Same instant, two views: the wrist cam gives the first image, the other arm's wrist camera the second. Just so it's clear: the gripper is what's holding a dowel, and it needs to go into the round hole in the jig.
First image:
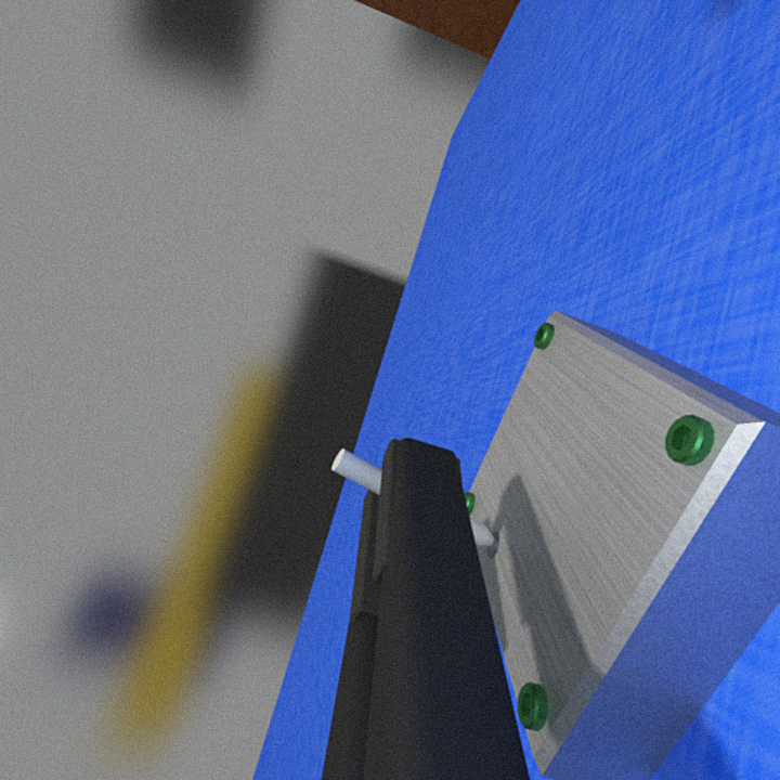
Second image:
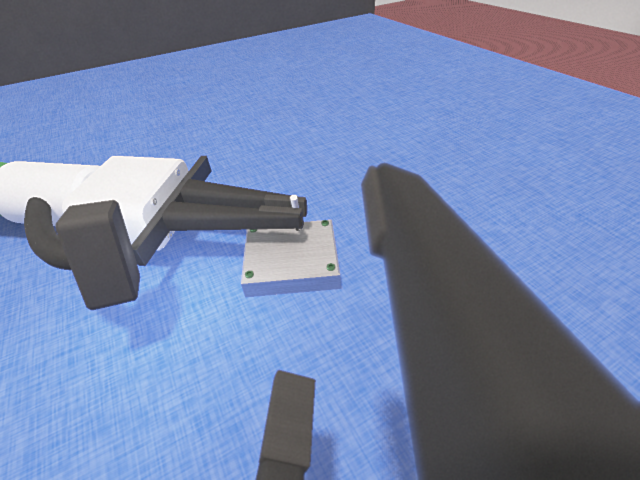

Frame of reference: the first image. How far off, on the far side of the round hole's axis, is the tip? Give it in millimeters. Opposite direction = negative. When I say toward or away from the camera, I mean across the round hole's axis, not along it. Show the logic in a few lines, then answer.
The first image: tip at [490, 540], round hole at [493, 544]
The second image: tip at [300, 228], round hole at [299, 228]
Let g be the gap along the axis, d the offset away from the first image's camera, and s the offset downward in the first image
s ≈ -0.6 mm
In the first image it looks 0.7 mm out along the axis: 0.92 g + 0.39 d = 0.7
In the second image it looks 0.9 mm across the axis (right is positive): 0.88 d - 0.47 s = 0.9
Solving: g = 0.5 mm, d = 0.7 mm
Answer: 0.7
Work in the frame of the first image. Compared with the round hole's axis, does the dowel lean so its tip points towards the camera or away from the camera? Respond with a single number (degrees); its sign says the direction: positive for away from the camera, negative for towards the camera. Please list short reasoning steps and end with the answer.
If it were straight, the dowel would be seen about 67° from end-on
It's seen about 59° from end-on
Its rear end leans 67 - 59 = 8° towards the camera, so its tip points away from the camera
Answer: 8
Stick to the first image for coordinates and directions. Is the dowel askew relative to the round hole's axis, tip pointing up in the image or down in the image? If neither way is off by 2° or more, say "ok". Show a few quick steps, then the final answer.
Tip at [490, 540]
30 mm back along its center line: [363, 473]
If it were straight, that would be at [348, 499]
The difference has a component of 28.8 px up in the image
At about 5.37 px/mm, that's 28.8 / 5.37 = 5.4 mm
Its rear end leans asin(5.4 / 30) = 10° that way, so its tip points down in the image
Answer: Down
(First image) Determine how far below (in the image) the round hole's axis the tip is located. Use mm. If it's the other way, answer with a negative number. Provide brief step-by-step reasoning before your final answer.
Tip at [490, 540], round hole at [493, 544]
Gap along the axis ≈ 0.4 mm
Pushed straight in, it lands at [492, 541]
Its miss has a component of 3.3 px up in the image
Scale that way ≈ 5.13 px/mm
Offset = 3.3 / 5.13 = 0.6 mm
Answer: -0.6
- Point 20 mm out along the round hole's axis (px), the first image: [398, 517]
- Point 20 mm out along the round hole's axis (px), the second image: [296, 207]
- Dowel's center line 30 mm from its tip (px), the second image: [294, 202]
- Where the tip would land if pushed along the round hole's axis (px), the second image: [300, 228]
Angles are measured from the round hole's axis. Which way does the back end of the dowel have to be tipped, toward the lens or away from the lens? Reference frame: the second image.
Away from the lens
